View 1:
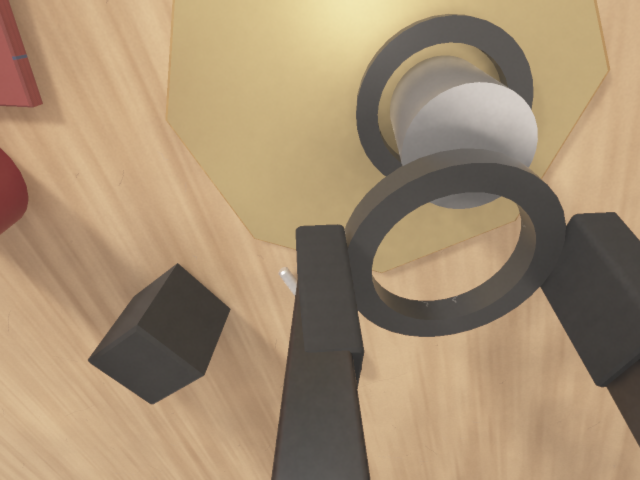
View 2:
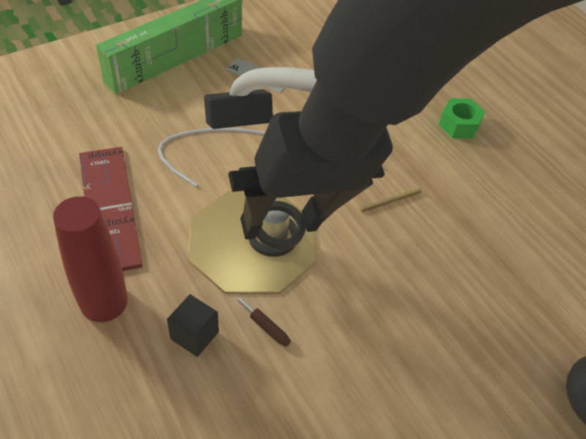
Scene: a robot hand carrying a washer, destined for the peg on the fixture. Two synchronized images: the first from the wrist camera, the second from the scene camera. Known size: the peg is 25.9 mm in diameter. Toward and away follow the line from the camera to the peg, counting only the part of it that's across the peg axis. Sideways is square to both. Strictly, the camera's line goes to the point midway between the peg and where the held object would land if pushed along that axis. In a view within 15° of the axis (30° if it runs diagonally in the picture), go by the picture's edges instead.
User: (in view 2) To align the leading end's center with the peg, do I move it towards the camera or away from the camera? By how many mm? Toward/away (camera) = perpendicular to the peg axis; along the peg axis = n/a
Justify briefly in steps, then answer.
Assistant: View 2: leading end at (278, 226), peg at (274, 211)
View 1: leading end at (443, 245), peg at (467, 151)
Let g be the gap along the axis, d the offset away from view 2's camera, and s the offset to the right in view 2
s ≈ 3.9 mm
In view 2 it looks -12.0 mm out along the axis: 0.62 g + 0.78 d = -12.0
In view 1 it looks 13.8 mm out along the axis: 0.41 g - 0.46 d + 0.79 s = 13.8
Solving: g = 4.7 mm, d = -19.1 mm
Answer: away, 19.1 mm
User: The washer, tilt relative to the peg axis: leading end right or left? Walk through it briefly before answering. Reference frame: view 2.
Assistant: Leading end at (278, 226)
10 mm back along its center line: (280, 219)
If it were straight, that would be at (278, 219)
The difference has a component of 2.1 px right
At about 1.23 px/mm, that's 2.1 / 1.23 = 1.7 mm
Its rear end leans asin(1.7 / 10) = 10° that way, so its leading end points left
Answer: left
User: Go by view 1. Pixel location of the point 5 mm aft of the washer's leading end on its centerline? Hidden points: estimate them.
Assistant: (450, 260)
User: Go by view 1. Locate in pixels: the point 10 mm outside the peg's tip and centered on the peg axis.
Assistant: (481, 170)
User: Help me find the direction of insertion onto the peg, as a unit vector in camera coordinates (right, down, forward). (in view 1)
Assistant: [0.08, -0.53, 0.85]
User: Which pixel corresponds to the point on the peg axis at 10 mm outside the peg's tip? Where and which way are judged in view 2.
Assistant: (275, 204)
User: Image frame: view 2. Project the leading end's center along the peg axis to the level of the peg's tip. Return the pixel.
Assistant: (278, 230)
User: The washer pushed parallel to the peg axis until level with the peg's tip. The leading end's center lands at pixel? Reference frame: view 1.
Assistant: (439, 233)
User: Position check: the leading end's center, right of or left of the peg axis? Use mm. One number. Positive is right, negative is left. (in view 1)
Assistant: -12.1
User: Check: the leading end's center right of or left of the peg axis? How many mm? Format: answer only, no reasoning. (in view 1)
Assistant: left, 12.1 mm
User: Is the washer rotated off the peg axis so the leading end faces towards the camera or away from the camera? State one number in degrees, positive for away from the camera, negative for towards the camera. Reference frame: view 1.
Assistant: -8
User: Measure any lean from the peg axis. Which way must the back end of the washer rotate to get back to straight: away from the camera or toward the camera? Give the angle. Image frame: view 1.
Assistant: Toward the camera, 8°
